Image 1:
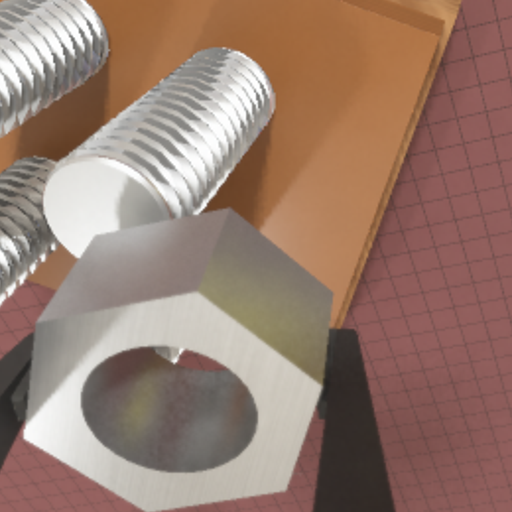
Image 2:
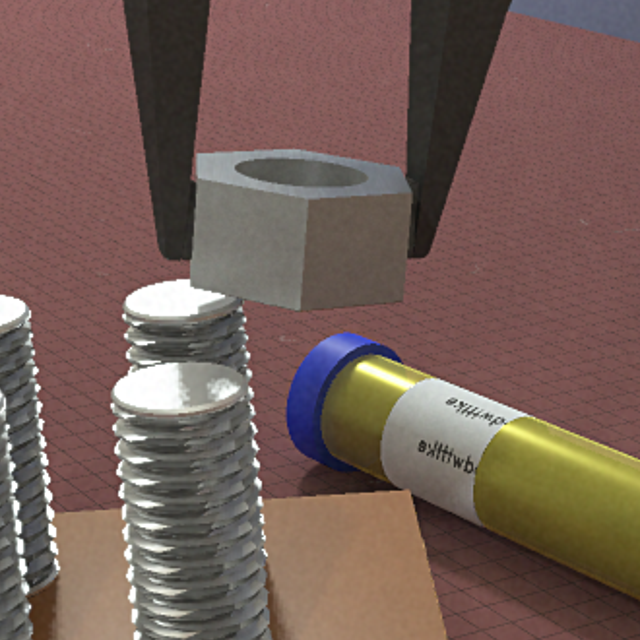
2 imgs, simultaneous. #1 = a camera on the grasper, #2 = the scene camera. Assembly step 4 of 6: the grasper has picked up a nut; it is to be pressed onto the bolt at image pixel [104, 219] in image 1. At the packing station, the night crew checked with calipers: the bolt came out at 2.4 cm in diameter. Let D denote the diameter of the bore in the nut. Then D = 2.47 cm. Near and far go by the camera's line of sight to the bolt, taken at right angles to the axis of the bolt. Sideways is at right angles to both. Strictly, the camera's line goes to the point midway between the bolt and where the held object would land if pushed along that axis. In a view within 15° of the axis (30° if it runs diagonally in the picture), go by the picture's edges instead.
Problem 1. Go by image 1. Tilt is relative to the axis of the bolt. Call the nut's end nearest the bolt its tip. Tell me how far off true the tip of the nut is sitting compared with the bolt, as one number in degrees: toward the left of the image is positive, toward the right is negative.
7°

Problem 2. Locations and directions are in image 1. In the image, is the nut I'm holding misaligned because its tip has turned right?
No

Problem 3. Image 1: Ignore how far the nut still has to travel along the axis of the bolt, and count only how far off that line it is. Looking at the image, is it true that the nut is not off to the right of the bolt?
No

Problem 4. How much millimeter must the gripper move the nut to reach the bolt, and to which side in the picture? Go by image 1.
22.7 mm to the left
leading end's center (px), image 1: (204, 315)
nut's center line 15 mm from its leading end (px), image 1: (180, 383)
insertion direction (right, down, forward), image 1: [0.16, -0.43, 0.89]
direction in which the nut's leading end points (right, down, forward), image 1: [0.00, -0.44, 0.90]
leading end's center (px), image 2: (293, 279)
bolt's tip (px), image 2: (182, 297)
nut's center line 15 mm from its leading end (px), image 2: (298, 200)
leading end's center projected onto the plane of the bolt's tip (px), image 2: (294, 302)
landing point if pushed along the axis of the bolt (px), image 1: (215, 298)

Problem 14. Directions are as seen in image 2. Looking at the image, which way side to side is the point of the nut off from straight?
Left

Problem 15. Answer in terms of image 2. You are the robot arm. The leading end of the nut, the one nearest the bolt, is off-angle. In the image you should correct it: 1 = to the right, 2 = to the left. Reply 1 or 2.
1
